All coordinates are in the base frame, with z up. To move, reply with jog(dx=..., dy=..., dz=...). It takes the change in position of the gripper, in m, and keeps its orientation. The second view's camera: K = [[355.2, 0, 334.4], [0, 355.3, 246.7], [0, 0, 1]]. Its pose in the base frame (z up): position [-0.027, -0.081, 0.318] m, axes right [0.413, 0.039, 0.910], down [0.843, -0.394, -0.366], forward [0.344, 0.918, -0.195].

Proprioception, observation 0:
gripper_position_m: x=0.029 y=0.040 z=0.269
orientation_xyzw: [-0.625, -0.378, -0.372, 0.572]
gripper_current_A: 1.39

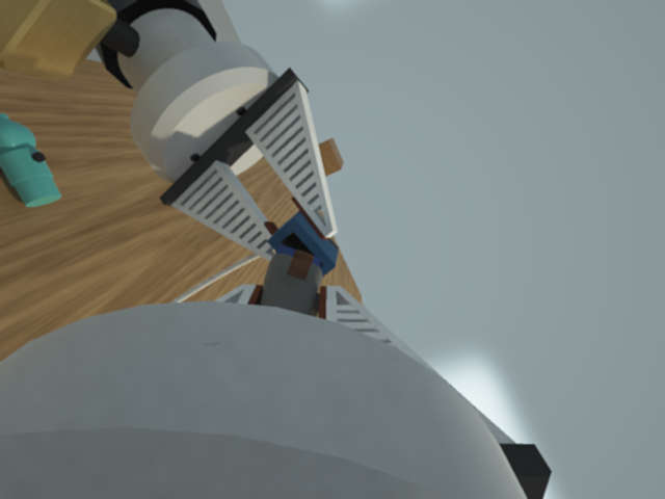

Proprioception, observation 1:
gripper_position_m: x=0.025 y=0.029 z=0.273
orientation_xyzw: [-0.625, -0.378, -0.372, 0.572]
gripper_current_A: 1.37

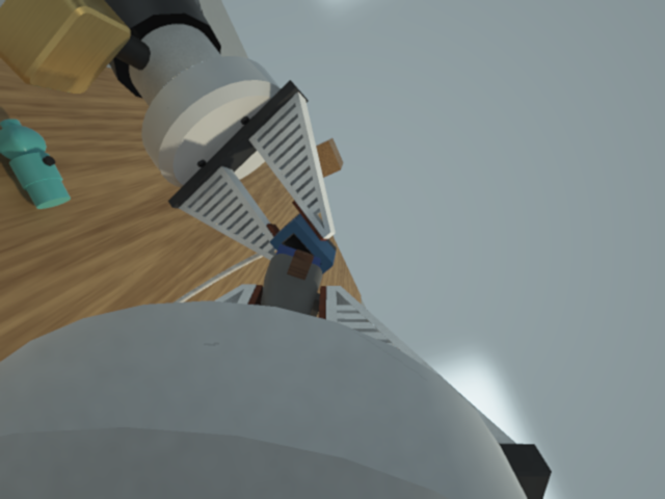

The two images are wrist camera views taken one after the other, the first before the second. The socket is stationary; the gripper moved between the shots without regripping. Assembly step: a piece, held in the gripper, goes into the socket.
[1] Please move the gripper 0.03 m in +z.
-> jog(dx=0.000, dy=0.000, dz=0.030)
